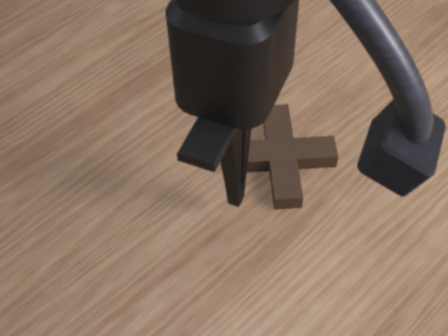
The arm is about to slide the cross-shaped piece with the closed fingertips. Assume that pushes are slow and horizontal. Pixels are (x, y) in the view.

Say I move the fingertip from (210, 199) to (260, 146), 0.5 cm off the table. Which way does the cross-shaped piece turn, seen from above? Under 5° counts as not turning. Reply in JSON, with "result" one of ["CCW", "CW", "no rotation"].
{"result": "CW"}
